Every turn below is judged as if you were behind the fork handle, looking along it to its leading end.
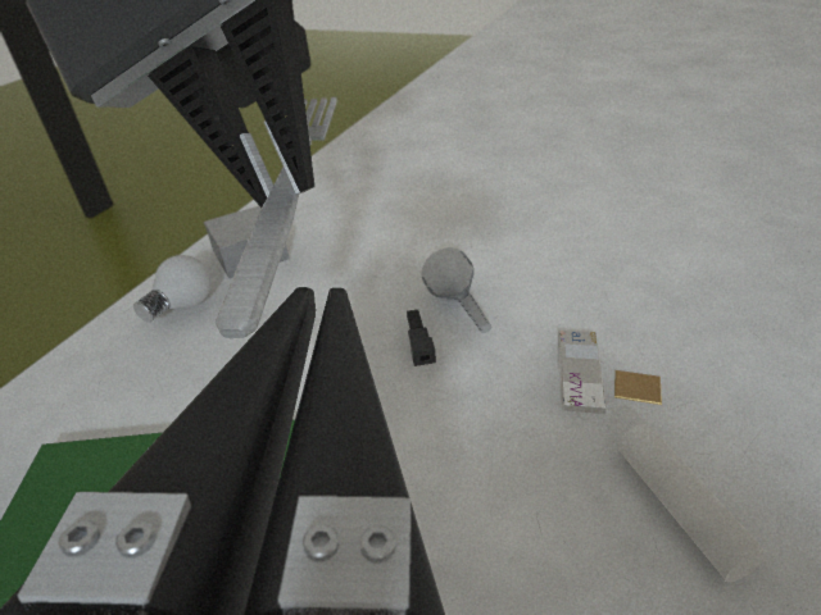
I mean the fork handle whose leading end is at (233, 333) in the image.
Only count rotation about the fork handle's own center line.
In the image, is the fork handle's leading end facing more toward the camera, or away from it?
toward
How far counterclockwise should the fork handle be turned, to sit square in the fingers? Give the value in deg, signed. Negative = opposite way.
-24
